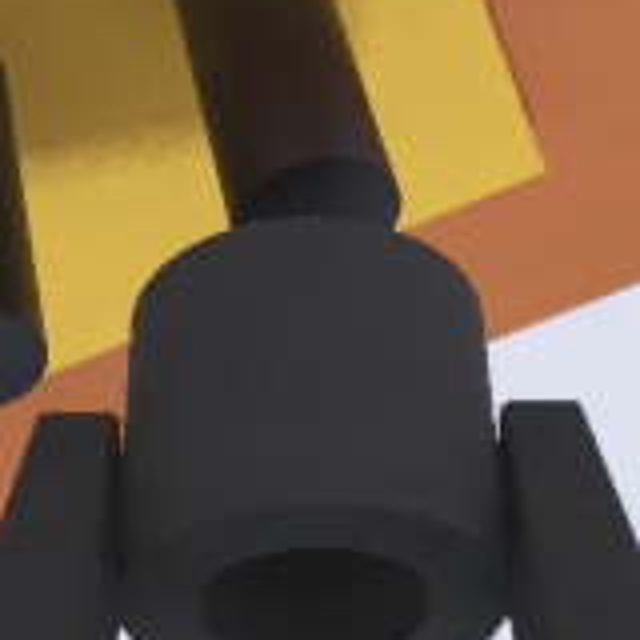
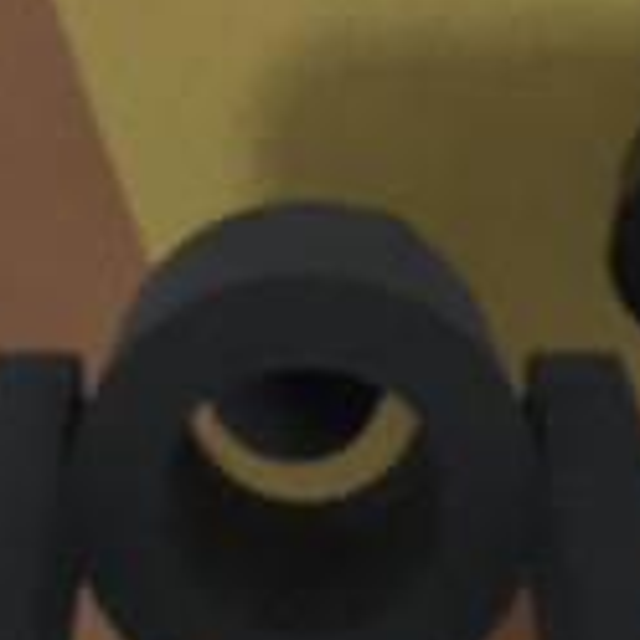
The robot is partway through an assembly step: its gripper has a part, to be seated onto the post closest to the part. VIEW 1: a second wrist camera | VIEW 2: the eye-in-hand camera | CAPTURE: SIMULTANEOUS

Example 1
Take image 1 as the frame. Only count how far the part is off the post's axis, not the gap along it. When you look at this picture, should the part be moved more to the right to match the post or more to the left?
right
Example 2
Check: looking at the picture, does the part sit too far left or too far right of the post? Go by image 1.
Too far left
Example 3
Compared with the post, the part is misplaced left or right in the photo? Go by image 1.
Left
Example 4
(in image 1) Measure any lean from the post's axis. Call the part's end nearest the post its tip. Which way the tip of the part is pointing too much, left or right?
It points too much to the right.
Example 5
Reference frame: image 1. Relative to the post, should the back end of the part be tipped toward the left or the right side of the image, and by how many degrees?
Toward the right side, 10.8 degrees
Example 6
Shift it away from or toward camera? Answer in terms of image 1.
Toward
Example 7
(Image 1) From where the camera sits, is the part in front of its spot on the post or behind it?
behind
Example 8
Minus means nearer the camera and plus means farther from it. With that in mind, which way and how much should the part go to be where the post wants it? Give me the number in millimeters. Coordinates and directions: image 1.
-1 mm
